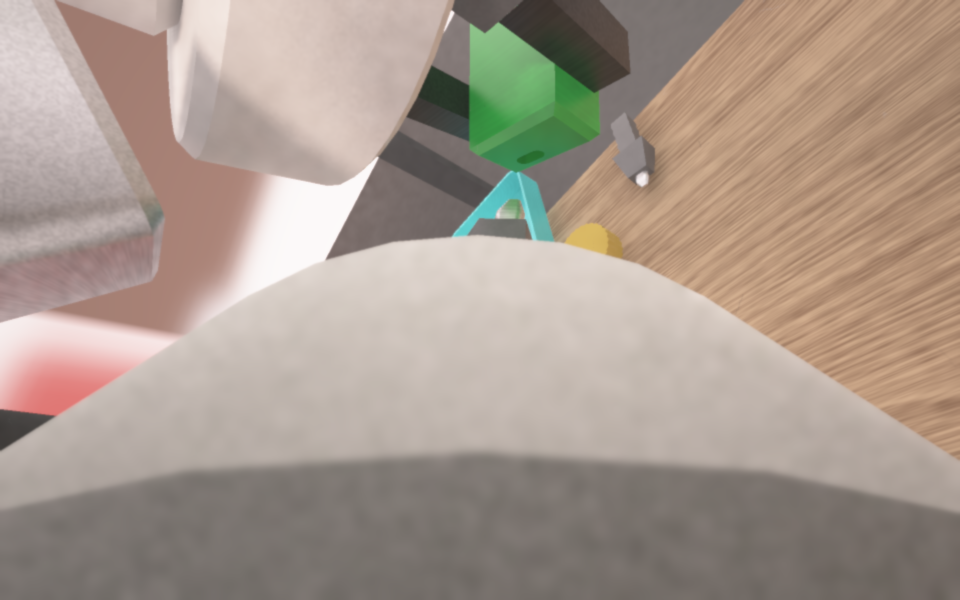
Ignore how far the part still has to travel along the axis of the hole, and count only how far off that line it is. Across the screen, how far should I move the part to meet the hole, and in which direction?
5 mm to the right
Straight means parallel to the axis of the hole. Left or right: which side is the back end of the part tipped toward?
Left
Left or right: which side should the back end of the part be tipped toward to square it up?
Right
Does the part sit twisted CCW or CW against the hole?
It sits twisted 26.3° CW.
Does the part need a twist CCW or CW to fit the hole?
It needs a 26.3° twist CCW.
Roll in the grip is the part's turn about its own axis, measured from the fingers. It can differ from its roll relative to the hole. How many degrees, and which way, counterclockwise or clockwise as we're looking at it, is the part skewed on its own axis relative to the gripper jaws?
19.1 degrees counterclockwise
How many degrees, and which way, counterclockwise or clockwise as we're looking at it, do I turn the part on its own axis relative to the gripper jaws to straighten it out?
19.1 degrees clockwise
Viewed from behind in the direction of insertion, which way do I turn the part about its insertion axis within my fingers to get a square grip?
Clockwise
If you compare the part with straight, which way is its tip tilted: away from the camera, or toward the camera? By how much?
Away from the camera, 18.0 degrees
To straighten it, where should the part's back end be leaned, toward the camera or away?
It should be leaned away from the camera.
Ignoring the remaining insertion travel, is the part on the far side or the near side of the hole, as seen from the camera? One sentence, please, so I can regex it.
It is on the far side.
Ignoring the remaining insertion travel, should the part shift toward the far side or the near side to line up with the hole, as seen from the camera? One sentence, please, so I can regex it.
It should shift toward the near side.
